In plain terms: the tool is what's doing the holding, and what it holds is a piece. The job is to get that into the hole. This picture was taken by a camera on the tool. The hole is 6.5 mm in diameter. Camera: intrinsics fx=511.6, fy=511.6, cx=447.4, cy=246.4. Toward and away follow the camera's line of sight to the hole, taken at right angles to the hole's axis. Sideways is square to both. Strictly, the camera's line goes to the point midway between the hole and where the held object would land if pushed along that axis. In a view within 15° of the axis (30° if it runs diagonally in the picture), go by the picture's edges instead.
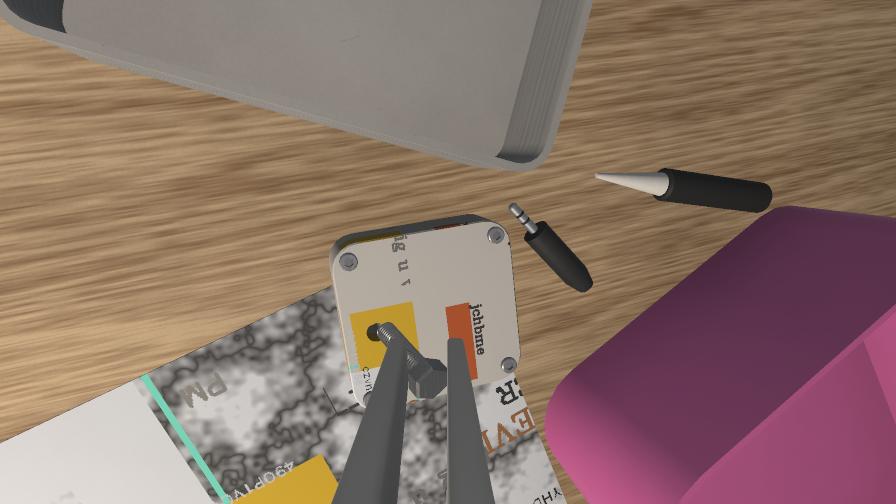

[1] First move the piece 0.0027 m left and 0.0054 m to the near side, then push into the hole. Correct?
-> Not yet. That move goes the wrong way. Tilt the piece's tail end 10 degrees left and 18 degrees to the near side, pivoting on its leading end. Shift the piece 0.0027 m left and 0.0054 m to the far side. Then guide it straight in.
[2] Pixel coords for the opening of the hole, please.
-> [376, 332]
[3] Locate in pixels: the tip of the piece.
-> [385, 330]
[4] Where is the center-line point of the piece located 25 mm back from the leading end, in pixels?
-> [427, 378]
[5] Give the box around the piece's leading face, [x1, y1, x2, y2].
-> [376, 321, 394, 338]
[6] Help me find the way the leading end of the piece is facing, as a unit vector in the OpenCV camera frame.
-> [-0.53, -0.37, 0.76]
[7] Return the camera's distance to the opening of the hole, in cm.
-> 17.1 cm
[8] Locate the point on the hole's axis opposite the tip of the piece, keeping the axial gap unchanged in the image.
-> [384, 349]
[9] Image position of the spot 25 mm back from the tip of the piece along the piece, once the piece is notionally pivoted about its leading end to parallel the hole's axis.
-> [402, 363]
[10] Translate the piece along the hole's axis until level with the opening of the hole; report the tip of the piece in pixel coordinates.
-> [377, 314]
